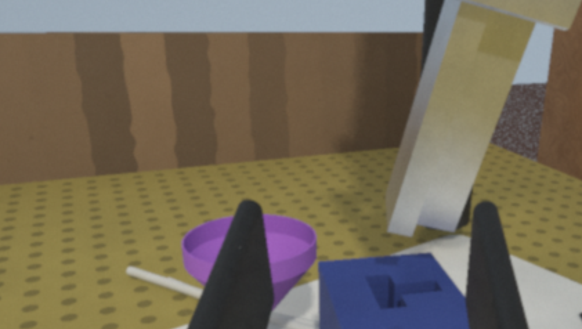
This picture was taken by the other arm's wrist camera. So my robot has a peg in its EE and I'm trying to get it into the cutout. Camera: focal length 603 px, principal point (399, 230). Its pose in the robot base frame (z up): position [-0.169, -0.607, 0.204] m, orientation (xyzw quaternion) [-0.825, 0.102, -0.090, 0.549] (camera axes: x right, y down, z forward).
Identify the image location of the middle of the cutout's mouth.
(406, 288)
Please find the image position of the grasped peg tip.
(419, 219)
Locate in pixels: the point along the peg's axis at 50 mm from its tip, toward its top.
(461, 100)
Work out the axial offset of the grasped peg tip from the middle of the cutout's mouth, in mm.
30 mm
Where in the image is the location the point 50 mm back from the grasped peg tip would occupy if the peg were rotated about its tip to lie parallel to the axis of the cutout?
(426, 89)
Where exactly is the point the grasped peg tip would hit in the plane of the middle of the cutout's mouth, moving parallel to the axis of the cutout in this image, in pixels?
(416, 287)
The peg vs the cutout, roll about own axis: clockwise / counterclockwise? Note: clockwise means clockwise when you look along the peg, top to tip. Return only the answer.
Clockwise
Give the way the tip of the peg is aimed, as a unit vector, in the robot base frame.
[-0.18, 0.23, -0.96]
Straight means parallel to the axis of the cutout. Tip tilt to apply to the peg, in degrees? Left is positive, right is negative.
-14°
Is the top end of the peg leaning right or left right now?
Right
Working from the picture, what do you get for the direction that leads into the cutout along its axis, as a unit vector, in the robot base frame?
[0.00, 0.00, -1.00]
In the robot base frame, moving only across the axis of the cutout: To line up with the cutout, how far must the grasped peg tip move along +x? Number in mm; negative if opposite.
-4
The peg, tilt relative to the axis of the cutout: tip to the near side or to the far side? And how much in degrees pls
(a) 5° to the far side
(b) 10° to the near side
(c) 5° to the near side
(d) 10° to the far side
d
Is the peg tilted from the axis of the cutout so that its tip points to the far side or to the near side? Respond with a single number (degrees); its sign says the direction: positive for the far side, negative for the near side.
+10
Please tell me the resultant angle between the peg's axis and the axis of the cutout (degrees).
17°
